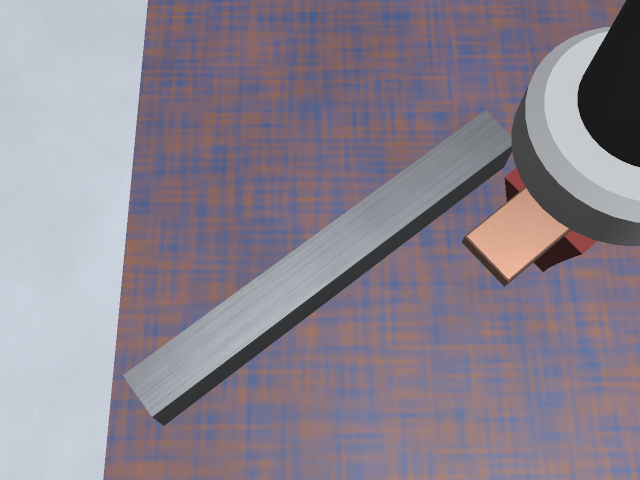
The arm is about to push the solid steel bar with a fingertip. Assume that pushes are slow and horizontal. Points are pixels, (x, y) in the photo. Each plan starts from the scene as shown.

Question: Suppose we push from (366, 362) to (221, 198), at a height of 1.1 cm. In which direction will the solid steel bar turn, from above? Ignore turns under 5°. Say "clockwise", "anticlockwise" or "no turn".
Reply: clockwise

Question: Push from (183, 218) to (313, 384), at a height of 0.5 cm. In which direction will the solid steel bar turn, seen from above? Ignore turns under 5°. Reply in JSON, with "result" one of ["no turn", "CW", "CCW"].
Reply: {"result": "CCW"}

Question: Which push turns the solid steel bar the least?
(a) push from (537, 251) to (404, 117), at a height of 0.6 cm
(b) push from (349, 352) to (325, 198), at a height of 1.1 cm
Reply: (b)
